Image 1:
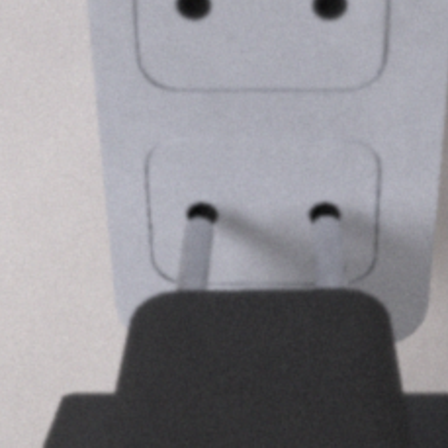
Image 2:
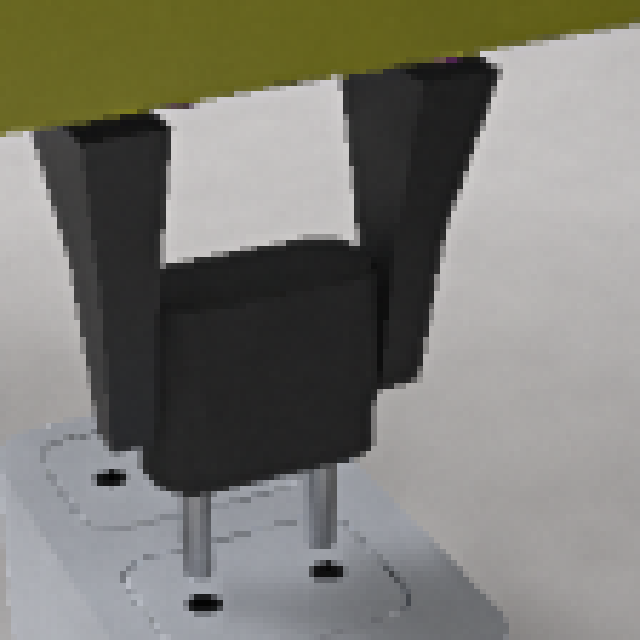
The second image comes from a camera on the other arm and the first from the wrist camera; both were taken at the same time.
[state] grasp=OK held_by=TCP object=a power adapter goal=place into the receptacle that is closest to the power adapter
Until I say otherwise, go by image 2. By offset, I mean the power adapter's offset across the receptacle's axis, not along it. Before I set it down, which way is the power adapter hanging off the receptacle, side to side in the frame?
Left
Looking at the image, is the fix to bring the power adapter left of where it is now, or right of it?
The fix is to bring it right.
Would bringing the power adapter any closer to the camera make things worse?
No
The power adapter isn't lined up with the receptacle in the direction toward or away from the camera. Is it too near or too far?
Too far
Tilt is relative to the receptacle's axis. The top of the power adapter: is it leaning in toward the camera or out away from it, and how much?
Out away from the camera, 2 degrees
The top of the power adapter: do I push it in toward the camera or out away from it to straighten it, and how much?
In toward the camera, 2 degrees
